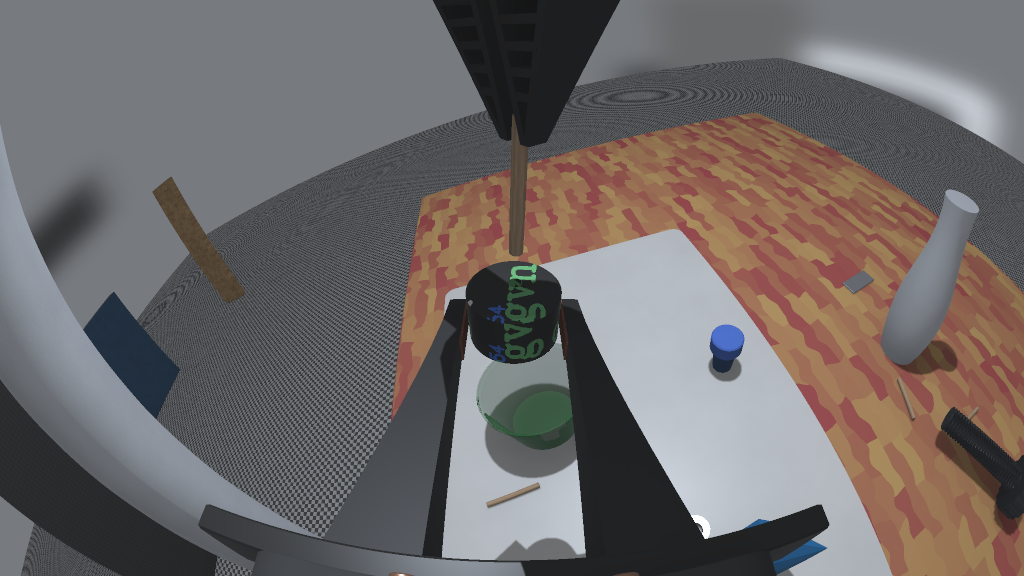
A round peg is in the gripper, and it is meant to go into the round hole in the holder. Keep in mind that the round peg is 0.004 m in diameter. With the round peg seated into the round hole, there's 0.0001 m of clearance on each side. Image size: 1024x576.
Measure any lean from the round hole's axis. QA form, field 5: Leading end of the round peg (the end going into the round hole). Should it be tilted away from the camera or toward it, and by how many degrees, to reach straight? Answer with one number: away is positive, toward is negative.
-3°
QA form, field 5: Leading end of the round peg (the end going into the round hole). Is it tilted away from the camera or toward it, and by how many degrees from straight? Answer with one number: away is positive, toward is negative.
3°
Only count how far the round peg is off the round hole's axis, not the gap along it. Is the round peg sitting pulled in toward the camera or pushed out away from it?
Pulled in toward the camera, 1 mm.
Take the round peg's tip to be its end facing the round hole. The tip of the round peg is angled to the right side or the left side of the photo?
It is angled to the left side.
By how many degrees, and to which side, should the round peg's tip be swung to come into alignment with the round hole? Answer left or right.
2 degrees, right
